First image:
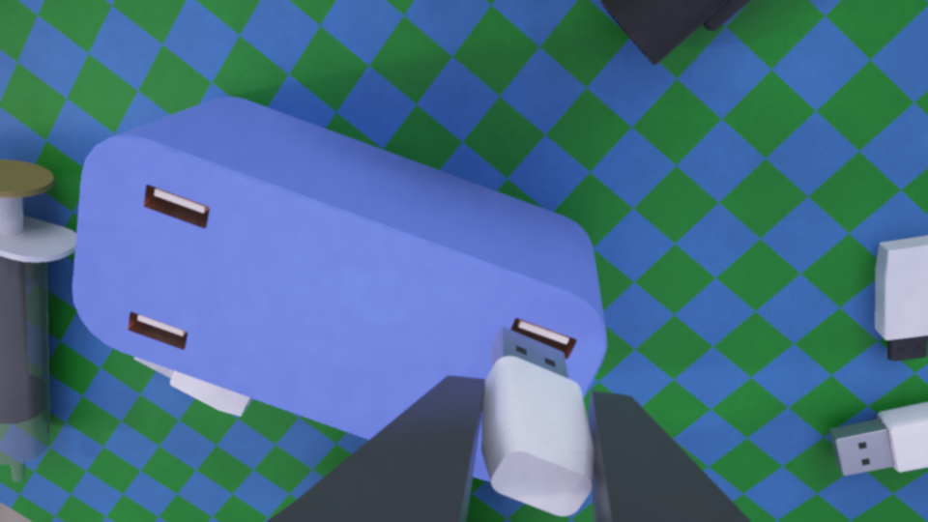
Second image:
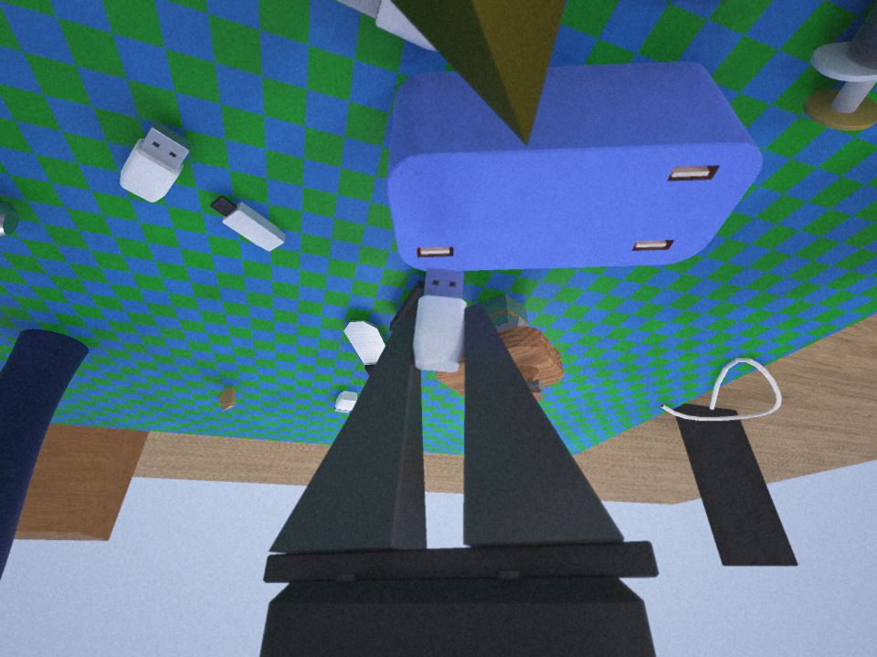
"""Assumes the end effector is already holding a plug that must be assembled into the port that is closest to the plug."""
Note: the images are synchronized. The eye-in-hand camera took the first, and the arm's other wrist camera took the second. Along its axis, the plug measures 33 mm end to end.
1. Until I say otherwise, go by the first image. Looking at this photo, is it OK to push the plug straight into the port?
No. Tilt the plug's tail end 5° left, pivoting on its tip. Twist it 6° counterclockwise, as seen from its tail end. Move the plug 2 mm right and 2 mm farther from the camera. Then guide it straight in.
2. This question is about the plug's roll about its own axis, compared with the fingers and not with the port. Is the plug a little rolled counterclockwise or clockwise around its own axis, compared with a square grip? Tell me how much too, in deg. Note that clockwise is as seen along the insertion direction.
Clockwise, 22°
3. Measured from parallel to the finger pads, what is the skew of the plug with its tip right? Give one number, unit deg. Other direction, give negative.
-5
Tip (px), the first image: [527, 348]
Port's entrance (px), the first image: [542, 338]
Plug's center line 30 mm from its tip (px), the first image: [539, 467]
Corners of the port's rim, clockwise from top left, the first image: [515, 317], [577, 339], [567, 359], [506, 337]
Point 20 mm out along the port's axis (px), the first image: [540, 403]
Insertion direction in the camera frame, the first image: [0.12, -0.40, 0.91]
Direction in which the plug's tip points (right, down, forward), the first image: [0.04, -0.40, 0.92]
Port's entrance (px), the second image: [435, 252]
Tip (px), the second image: [444, 273]
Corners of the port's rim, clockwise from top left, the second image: [416, 248], [453, 246], [453, 256], [417, 257]
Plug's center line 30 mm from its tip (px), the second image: [437, 356]
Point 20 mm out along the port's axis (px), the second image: [434, 301]
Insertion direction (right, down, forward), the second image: [-0.01, -0.85, 0.53]
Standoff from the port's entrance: 8 mm
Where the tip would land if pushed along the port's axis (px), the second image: [444, 254]
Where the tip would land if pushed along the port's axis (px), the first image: [529, 326]
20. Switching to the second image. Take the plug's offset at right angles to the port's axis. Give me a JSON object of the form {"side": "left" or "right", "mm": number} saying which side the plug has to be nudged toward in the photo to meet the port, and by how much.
{"side": "left", "mm": 3}
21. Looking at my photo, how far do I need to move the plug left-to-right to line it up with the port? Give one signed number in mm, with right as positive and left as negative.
-3 mm
